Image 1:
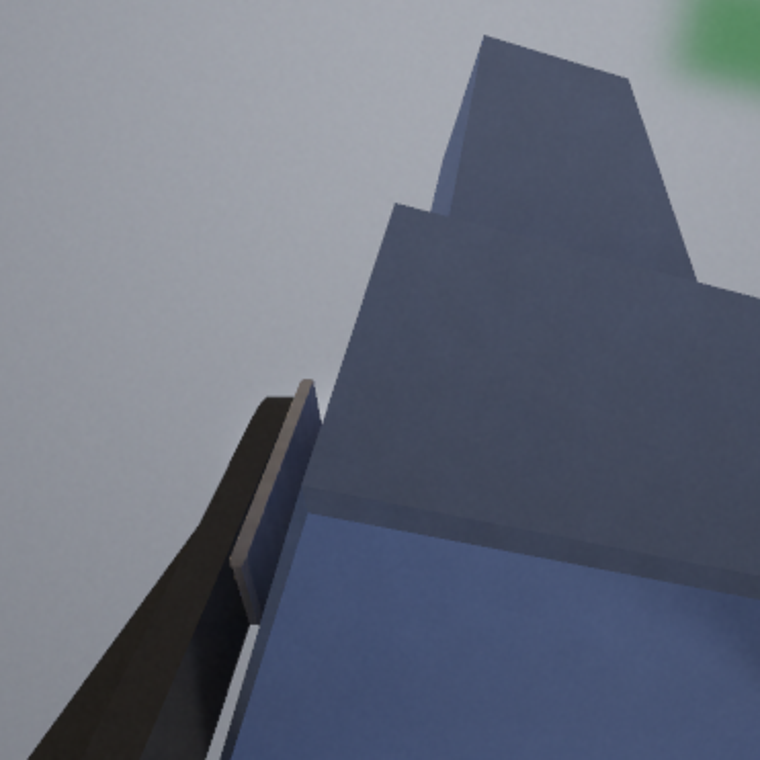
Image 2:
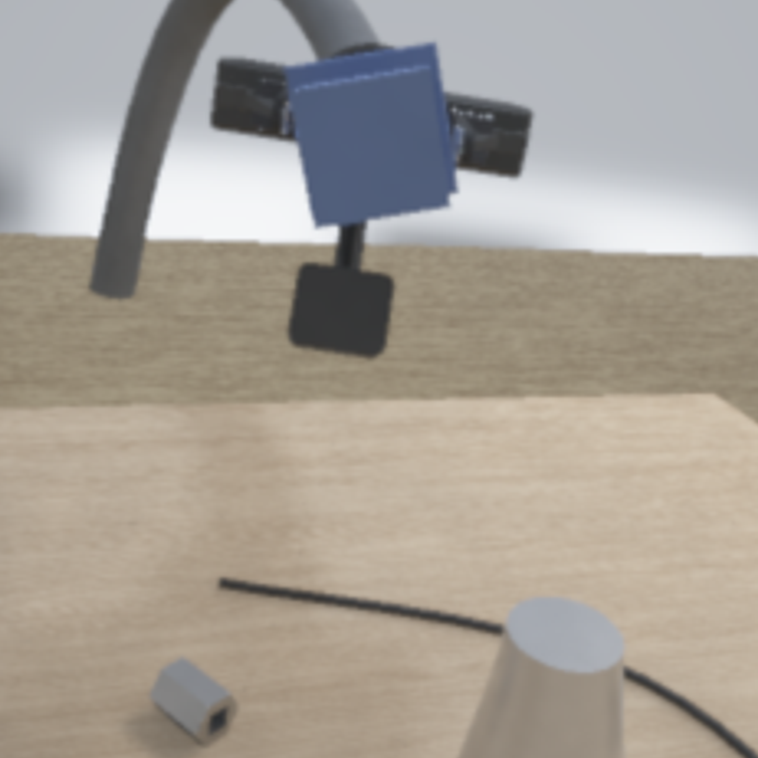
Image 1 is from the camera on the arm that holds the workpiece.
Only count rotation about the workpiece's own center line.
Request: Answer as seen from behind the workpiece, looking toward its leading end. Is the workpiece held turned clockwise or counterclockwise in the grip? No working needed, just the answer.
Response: clockwise

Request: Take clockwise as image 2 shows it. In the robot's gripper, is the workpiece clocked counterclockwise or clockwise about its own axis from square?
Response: counterclockwise

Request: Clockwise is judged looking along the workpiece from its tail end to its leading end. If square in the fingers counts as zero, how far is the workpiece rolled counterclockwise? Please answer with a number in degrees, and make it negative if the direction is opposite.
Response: -18.6

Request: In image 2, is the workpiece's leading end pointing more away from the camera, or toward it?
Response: toward

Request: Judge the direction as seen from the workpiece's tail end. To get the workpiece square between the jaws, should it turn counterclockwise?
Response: yes

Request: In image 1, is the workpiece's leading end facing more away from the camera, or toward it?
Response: away
